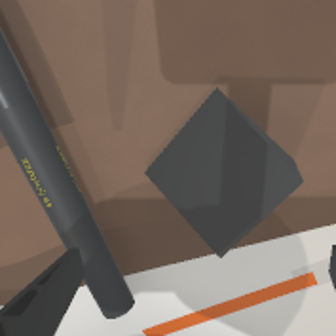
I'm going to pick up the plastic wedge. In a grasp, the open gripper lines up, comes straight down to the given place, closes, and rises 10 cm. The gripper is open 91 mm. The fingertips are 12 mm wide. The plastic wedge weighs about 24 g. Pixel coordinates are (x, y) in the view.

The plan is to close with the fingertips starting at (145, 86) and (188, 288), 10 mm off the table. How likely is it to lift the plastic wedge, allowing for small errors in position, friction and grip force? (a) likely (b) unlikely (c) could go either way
b
